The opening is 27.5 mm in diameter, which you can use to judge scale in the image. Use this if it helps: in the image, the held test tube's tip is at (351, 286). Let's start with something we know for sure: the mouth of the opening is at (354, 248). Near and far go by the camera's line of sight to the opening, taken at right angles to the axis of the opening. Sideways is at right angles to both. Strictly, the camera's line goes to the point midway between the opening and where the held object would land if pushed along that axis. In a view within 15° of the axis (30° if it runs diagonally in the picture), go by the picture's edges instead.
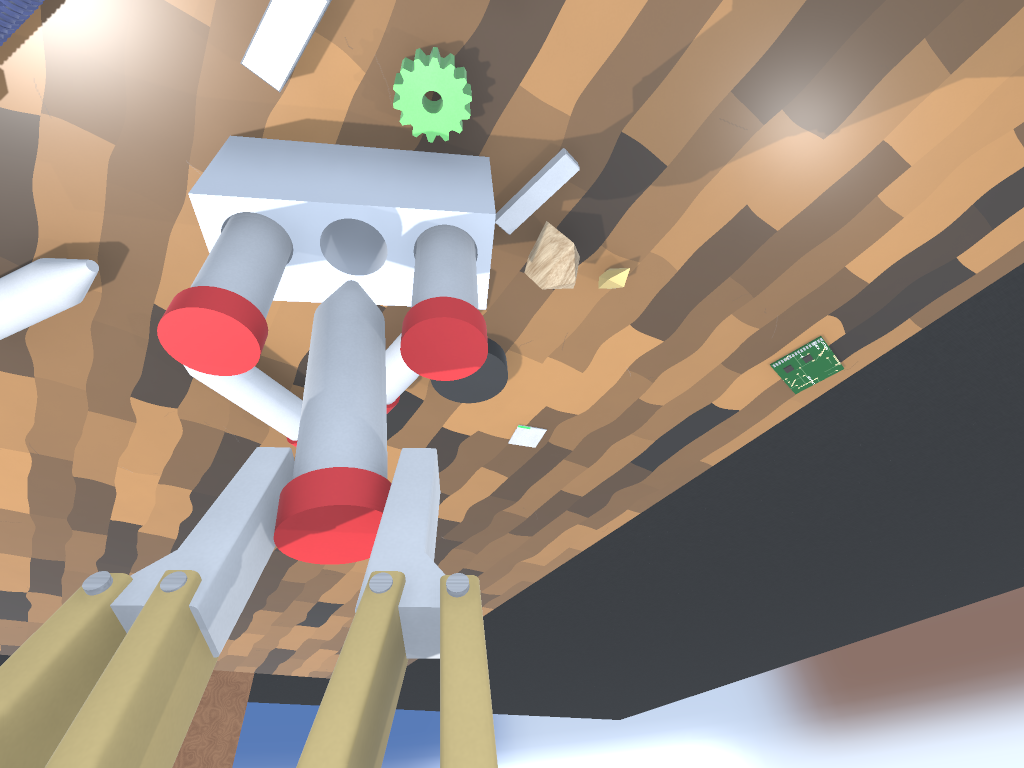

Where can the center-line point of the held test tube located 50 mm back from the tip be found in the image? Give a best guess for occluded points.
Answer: (347, 373)
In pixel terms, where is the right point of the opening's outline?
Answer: (386, 257)
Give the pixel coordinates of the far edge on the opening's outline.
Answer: (348, 274)
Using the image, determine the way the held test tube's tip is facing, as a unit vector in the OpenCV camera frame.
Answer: [-0.18, -0.71, 0.68]
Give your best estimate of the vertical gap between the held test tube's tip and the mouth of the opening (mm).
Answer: 19.3 mm
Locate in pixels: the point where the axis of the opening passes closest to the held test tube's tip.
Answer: (347, 275)
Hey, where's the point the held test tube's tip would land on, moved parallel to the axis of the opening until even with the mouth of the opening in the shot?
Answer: (357, 259)
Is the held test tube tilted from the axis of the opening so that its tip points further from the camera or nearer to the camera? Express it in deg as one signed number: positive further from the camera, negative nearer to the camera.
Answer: 3
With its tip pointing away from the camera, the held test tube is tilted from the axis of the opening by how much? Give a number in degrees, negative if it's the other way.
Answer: 3
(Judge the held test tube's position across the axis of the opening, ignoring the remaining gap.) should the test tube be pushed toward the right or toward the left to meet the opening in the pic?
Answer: toward the left
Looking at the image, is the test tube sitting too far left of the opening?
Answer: No
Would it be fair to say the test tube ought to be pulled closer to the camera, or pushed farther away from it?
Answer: pulled
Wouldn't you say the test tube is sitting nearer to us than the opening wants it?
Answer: No
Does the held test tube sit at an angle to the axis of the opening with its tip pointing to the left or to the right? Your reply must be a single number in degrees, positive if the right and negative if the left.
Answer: -5
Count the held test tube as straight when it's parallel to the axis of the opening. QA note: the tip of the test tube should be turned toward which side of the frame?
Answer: Right
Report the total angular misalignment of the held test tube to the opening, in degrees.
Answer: 6°
